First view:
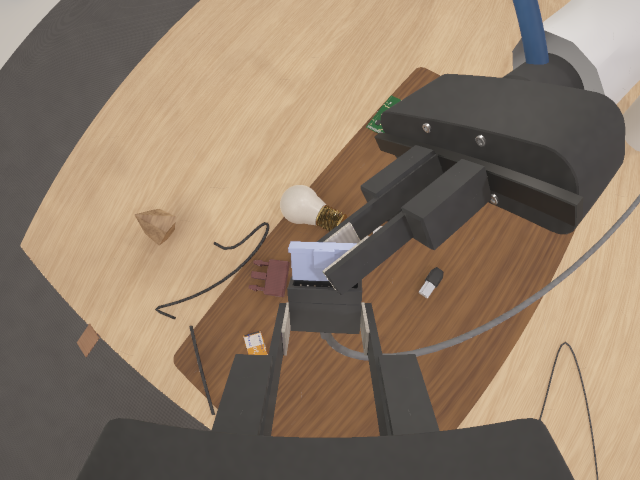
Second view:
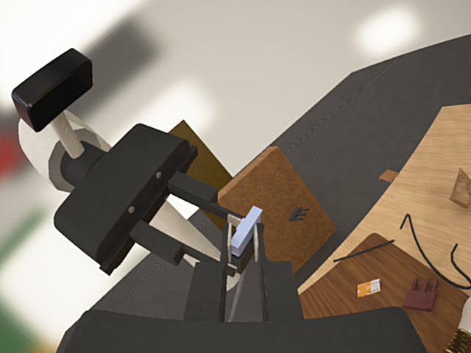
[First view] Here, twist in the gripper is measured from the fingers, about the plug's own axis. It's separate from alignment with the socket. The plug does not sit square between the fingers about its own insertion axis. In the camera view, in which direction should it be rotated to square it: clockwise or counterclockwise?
Counterclockwise
